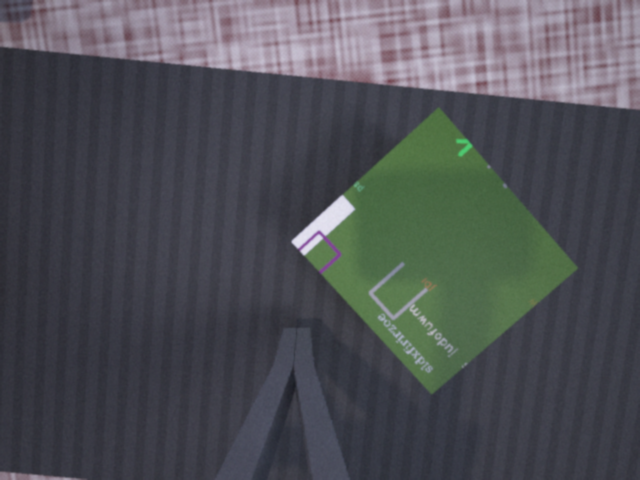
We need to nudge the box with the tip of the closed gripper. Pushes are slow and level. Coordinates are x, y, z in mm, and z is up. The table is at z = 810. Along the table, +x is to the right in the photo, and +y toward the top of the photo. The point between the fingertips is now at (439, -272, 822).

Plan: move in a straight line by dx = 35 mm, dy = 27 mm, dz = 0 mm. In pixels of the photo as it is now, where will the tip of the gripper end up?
(377, 279)

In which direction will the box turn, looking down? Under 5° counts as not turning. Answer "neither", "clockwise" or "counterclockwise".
neither
